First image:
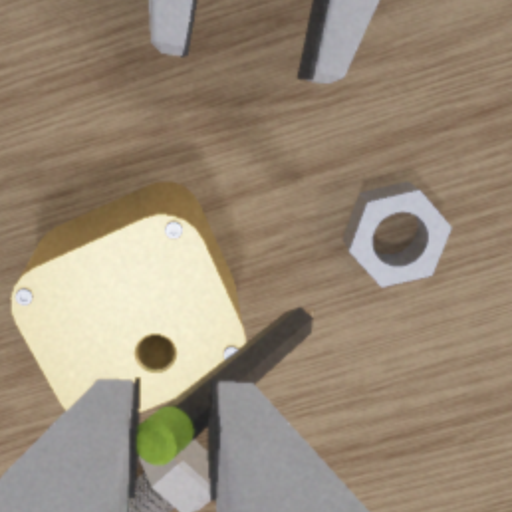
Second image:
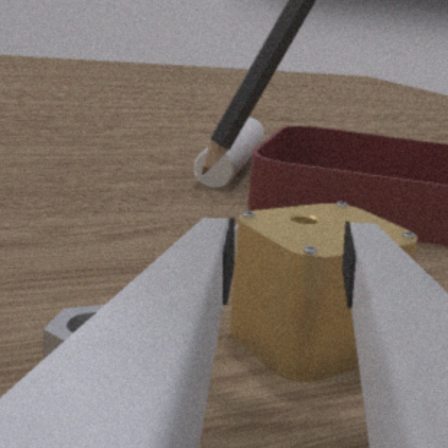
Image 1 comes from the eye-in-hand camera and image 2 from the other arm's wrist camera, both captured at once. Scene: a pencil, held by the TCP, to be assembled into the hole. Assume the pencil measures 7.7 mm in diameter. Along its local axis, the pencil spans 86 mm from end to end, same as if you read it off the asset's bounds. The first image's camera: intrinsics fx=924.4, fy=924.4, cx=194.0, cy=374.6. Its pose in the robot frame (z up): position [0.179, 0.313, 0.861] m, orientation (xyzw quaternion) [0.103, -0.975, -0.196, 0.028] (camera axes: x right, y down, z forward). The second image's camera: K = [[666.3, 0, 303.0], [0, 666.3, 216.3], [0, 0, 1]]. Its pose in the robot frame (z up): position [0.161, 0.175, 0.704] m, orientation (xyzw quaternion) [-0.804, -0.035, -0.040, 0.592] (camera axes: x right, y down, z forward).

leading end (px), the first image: [313, 310]
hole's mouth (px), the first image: [155, 353]
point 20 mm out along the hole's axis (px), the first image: [153, 383]
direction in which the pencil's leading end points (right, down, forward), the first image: [0.41, -0.31, 0.86]
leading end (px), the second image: [202, 174]
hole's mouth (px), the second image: [304, 218]
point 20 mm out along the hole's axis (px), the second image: [310, 164]
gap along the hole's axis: 19.2 mm
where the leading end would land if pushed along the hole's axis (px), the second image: [198, 232]
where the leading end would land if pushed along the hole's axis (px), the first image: [303, 286]
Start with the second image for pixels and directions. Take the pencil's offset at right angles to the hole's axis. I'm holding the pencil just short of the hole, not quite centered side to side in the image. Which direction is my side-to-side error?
Leftward.
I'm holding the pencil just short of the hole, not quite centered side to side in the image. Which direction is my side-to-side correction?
Rightward.
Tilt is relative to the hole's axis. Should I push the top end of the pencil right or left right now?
Left
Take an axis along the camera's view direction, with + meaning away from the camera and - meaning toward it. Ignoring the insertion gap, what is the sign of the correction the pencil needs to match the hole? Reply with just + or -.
+
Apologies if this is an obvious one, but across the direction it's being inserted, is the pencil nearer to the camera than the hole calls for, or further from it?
nearer
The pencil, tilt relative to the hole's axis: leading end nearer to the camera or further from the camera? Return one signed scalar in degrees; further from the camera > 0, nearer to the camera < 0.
-1
